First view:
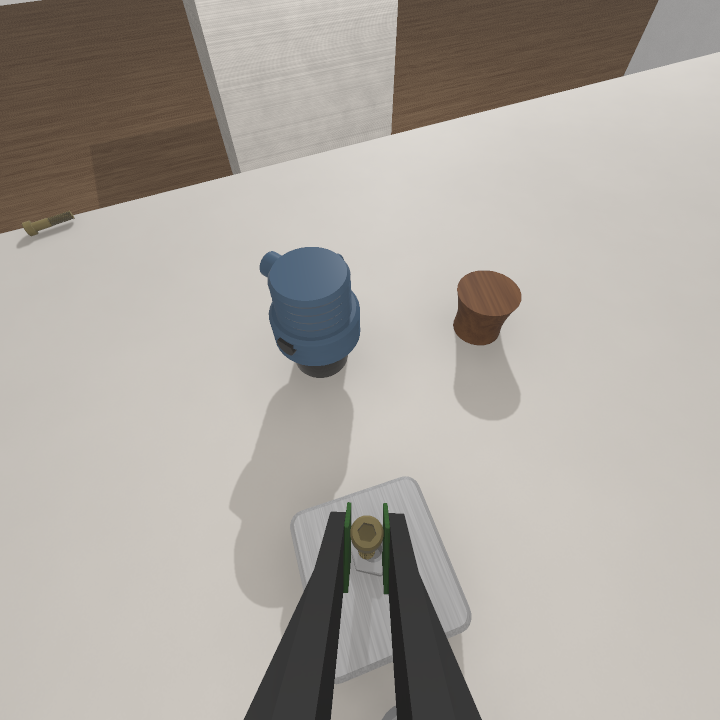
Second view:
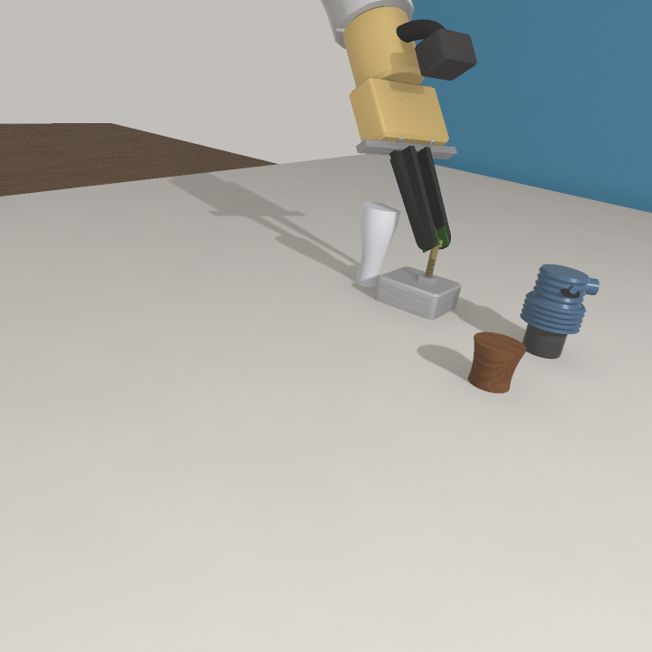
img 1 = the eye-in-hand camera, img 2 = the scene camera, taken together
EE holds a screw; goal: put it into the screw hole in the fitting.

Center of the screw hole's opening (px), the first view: [372, 548]
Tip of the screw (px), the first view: [366, 550]
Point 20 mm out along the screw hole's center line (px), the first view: [374, 536]
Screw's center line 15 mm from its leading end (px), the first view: [366, 542]
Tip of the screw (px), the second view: [428, 275]
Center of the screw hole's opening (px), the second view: [427, 276]
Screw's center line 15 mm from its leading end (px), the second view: [432, 257]
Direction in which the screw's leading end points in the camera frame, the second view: [-0.16, 0.92, 0.37]
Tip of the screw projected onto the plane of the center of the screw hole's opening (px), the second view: [428, 275]
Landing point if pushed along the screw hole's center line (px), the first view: [366, 550]
